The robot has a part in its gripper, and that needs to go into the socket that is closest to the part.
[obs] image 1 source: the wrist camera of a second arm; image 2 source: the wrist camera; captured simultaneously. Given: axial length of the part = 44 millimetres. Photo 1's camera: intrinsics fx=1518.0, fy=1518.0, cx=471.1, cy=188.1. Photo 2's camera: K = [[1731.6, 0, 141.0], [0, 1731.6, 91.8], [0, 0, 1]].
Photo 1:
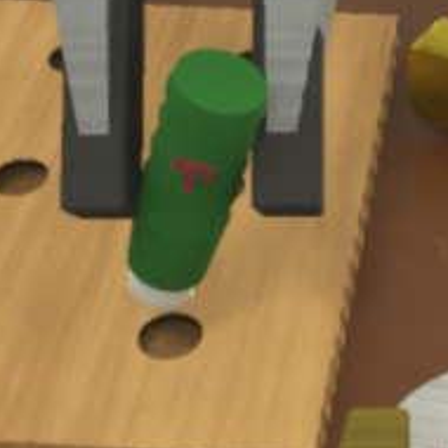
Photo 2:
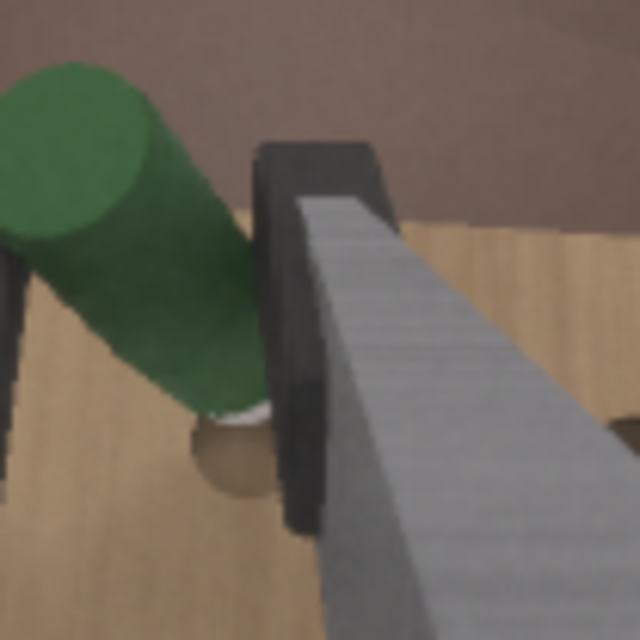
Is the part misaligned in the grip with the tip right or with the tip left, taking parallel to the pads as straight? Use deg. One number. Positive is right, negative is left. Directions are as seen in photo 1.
-19.6

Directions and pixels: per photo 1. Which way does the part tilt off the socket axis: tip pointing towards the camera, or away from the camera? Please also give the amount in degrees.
away, 8.6°

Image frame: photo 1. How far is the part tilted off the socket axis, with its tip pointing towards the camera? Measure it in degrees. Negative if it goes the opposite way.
-8.6

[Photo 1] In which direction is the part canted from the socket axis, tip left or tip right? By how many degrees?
left, 17.2°

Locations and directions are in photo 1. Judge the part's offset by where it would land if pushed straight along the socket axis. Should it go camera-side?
No.

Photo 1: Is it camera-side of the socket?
Yes.
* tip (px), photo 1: (160, 285)
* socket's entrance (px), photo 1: (170, 335)
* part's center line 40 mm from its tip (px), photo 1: (214, 100)
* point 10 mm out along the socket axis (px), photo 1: (162, 292)
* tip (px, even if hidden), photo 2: (245, 370)
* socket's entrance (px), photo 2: (247, 443)
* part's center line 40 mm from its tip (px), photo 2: (77, 172)
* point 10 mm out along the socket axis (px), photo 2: (251, 413)
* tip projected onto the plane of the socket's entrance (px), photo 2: (239, 415)
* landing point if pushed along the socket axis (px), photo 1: (172, 347)
